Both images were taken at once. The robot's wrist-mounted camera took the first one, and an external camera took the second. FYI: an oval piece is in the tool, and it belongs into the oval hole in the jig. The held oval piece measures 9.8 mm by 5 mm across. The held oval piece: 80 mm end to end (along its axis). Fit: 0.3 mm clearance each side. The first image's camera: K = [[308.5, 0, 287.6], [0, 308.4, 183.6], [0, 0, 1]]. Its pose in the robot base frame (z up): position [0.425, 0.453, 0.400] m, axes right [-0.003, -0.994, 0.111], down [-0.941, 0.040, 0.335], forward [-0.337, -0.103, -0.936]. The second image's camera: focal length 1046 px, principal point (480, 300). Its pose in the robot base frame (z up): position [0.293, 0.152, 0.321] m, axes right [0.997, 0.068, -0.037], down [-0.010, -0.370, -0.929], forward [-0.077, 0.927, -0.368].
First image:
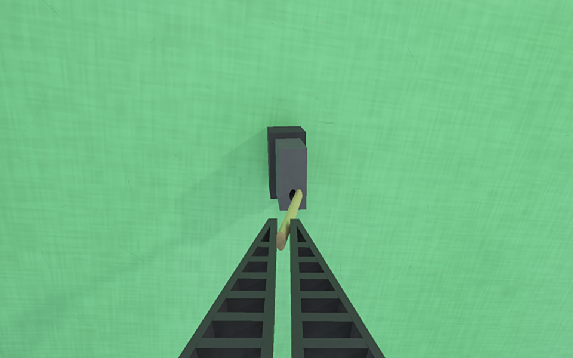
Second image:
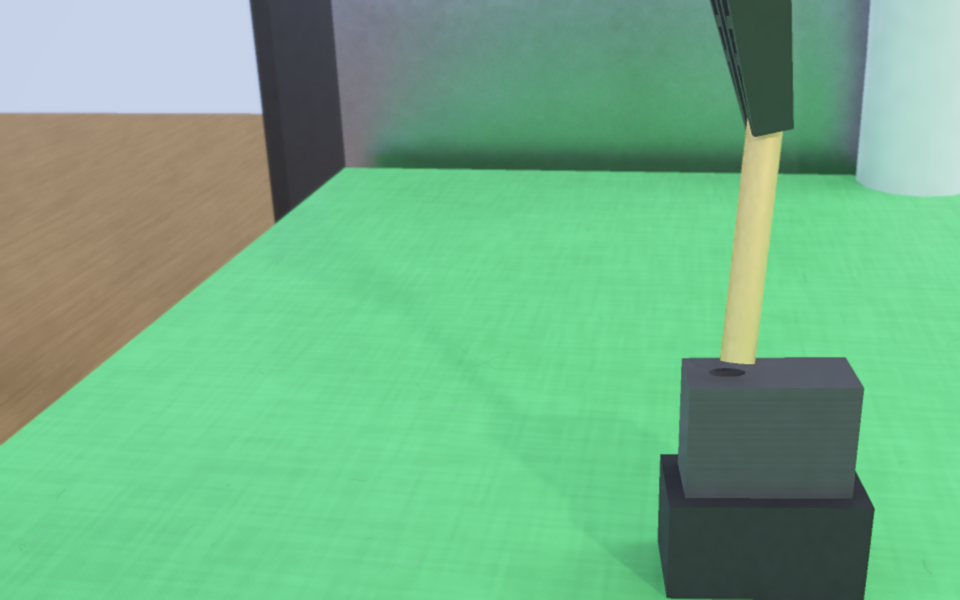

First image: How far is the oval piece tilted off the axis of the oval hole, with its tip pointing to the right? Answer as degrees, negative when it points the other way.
12

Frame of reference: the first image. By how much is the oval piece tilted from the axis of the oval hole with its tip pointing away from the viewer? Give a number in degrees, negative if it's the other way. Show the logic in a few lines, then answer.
Tip at (298, 195)
50 mm back along its center line: (289, 219)
If it were straight, that would be at (311, 227)
The difference has a component of 13.8 px toward the viewer
At about 1.55 px/mm, that's 13.8 / 1.55 = 8.9 mm
Its tail end leans asin(8.9 / 50) = 10° that way, so its tip points away from the viewer
Answer: 10

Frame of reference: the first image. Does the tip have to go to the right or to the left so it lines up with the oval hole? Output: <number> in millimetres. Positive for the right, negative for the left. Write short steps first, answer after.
Tip at (298, 195), oval hole at (293, 195)
Gap along the axis ≈ 5.0 mm
Pushed straight in, it lands at (297, 193)
Its miss has a component of 5.4 px to the right
Scale that way ≈ 1.35 px/mm
Offset = 5.4 / 1.35 = 4.0 mm
Answer: -4.0

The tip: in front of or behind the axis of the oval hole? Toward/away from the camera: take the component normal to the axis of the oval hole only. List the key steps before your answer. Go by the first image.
The first image: tip at (298, 195), oval hole at (293, 195)
The second image: tip at (737, 361), oval hole at (727, 372)
Let g be the gap along the axis, d the offset away from the first image's camera, and s the offset to the right in the first image
s ≈ 4.0 mm
In the first image it looks 1.2 mm out along the axis: 0.39 g + 0.92 d - 0.02 s = 1.2
In the second image it looks 3.2 mm out along the axis: 0.9 g - 0.21 d - 0.38 s = 3.2
Solving: g = 5.1 mm, d = -0.8 mm
Answer: in front
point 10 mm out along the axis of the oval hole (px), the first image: (294, 200)
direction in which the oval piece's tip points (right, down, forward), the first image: [0.14, -0.24, 0.96]
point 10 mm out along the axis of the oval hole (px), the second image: (728, 340)
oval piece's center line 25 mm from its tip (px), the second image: (747, 273)
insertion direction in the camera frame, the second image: [0.04, 0.93, 0.37]
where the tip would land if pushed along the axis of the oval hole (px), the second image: (736, 377)

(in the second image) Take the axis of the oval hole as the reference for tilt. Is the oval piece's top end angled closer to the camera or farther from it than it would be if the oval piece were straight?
It's angled farther from the camera.

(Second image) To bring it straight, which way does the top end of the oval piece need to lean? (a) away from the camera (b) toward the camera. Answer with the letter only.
b
